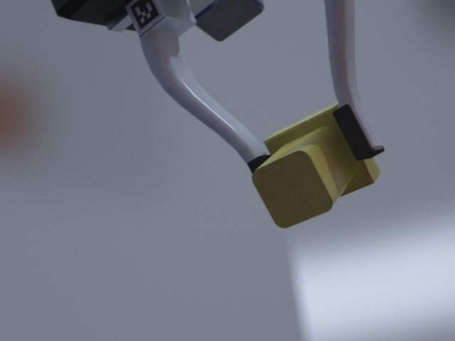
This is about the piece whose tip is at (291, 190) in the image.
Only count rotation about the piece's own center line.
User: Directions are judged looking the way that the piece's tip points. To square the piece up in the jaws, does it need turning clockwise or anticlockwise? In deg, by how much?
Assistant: 5 deg clockwise
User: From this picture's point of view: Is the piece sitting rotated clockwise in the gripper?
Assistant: yes
